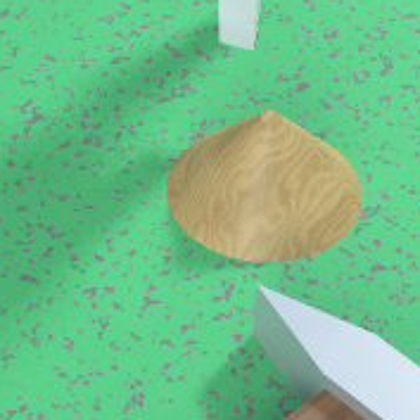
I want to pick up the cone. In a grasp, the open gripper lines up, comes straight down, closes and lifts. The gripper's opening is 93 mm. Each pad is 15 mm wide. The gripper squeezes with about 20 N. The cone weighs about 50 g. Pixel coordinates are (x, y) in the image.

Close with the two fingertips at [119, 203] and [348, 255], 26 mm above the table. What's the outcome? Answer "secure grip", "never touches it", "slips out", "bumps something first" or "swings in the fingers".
never touches it
